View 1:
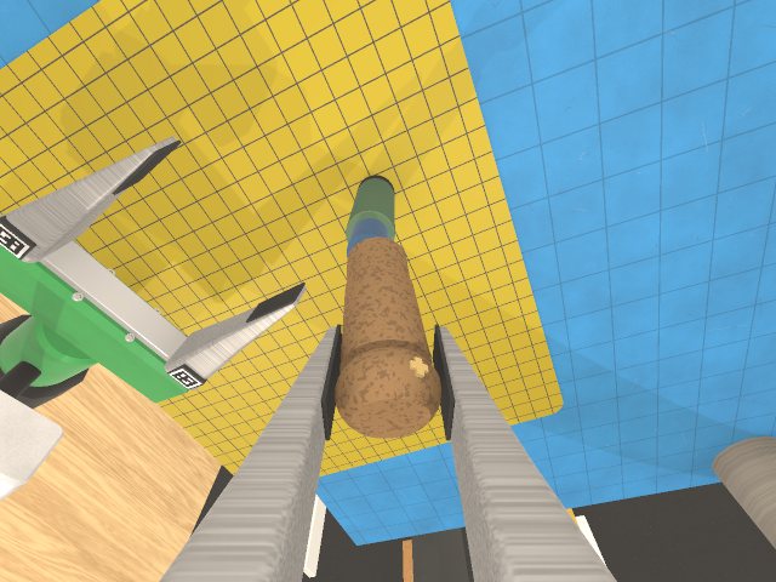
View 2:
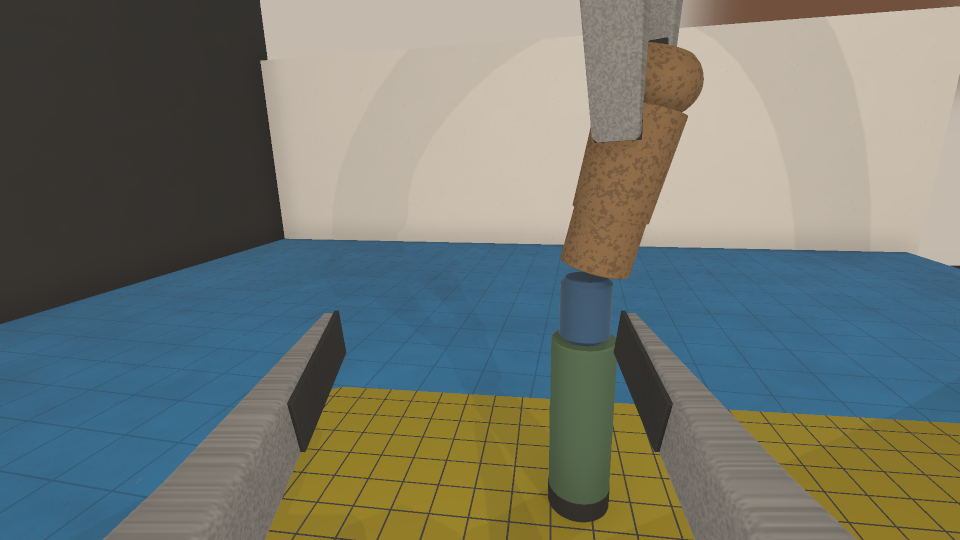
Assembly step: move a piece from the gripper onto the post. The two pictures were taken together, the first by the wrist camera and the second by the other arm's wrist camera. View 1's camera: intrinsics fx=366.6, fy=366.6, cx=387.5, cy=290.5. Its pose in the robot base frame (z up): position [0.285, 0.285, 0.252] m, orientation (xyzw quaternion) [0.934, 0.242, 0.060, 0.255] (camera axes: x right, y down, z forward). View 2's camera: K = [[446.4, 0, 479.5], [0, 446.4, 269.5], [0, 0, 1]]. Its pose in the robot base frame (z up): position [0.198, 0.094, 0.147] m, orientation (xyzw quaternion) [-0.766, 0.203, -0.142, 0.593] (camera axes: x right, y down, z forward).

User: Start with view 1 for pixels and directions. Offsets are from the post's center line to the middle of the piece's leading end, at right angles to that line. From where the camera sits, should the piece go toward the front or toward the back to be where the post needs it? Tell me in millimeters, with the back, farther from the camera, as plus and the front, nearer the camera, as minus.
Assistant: -1 mm

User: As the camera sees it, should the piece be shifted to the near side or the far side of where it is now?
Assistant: the near side

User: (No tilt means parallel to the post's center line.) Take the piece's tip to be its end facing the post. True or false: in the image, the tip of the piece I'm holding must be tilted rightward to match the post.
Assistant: True

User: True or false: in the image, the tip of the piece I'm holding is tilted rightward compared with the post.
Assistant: False

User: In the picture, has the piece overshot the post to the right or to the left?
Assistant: It has overshot to the right.

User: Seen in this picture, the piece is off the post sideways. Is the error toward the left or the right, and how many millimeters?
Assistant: Toward the right, 4 mm

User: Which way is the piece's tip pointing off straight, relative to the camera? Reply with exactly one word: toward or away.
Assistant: toward

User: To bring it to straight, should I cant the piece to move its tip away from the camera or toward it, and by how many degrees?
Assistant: Tip away from the camera, 12°
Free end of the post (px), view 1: [367, 255]
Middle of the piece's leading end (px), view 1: [376, 261]
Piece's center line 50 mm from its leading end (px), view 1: [384, 350]
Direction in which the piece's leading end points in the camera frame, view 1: [-0.08, -0.68, 0.73]
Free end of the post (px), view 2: [586, 276]
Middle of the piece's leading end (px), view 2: [594, 266]
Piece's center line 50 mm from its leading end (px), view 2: [634, 132]
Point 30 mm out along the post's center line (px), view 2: [589, 196]
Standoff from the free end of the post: 0.003 m
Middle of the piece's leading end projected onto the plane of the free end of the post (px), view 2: [594, 274]
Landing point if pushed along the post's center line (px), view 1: [377, 258]
